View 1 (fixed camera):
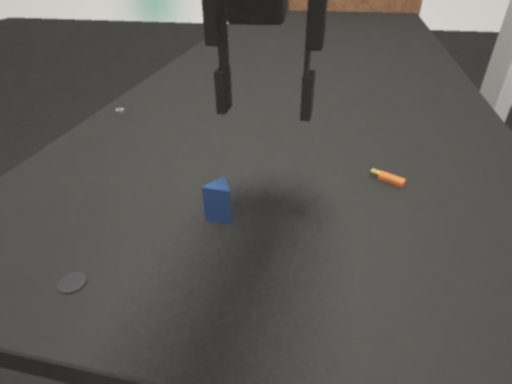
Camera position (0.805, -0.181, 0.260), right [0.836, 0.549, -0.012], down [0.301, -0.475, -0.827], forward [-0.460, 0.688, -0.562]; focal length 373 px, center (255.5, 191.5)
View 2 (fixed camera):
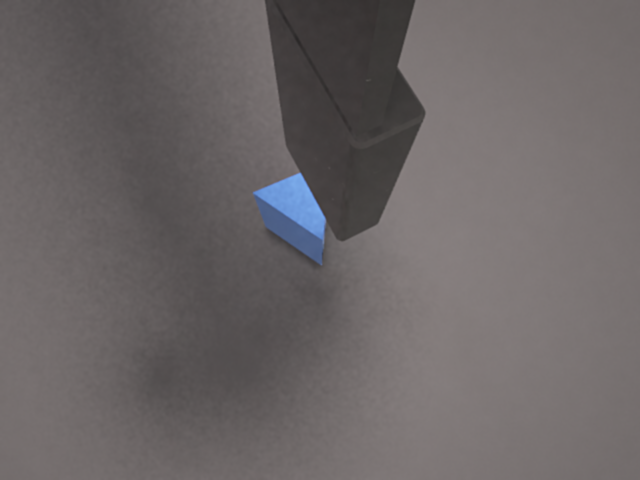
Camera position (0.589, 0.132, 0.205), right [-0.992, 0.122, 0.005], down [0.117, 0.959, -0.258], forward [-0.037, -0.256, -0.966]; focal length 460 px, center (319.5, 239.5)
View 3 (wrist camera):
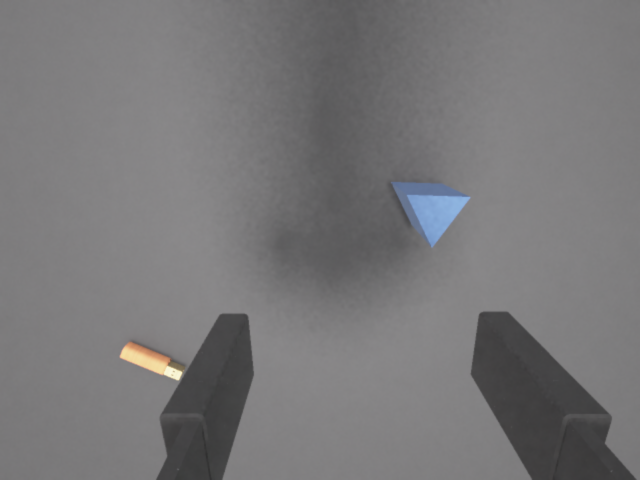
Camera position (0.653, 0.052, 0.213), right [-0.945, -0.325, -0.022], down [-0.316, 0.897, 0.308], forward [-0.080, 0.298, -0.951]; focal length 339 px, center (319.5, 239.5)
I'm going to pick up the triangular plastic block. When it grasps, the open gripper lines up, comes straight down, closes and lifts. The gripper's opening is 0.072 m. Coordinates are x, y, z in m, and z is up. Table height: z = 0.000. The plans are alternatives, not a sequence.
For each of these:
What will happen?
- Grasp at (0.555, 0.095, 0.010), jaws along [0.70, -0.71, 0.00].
A finger hits the triangular plastic block on the way in.
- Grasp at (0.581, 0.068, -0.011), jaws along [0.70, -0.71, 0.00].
A finger hits the table on the way in.
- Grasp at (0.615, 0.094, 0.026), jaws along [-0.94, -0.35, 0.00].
A finger hits the triangular plastic block on the way in.
